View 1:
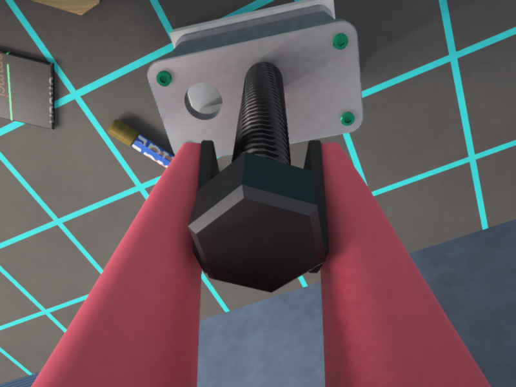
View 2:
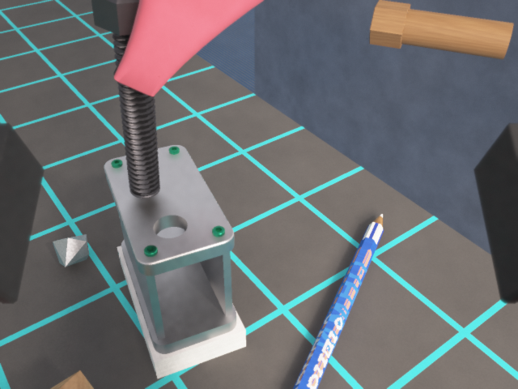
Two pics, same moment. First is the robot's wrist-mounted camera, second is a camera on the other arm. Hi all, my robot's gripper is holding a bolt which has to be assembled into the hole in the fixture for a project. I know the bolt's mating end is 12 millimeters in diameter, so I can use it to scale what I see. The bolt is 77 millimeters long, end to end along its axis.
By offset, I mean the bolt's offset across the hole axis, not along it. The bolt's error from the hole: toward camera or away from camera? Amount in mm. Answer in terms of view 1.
Toward camera, 13 mm.

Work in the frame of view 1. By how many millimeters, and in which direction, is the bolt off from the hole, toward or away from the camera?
13 mm toward the camera

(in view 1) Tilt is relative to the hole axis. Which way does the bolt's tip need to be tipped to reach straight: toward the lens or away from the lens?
Away from the lens, by 4°.

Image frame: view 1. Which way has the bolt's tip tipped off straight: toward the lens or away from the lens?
Toward the lens, by 4°.

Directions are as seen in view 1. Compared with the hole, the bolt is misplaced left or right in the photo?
Right
